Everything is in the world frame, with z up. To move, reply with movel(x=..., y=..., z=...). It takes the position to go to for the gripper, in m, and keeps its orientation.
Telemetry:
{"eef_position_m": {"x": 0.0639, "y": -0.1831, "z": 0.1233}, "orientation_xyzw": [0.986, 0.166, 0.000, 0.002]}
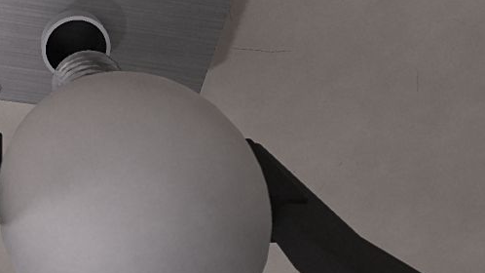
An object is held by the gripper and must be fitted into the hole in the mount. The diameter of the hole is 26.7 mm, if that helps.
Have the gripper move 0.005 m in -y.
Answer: movel(x=0.0639, y=-0.1881, z=0.1233)
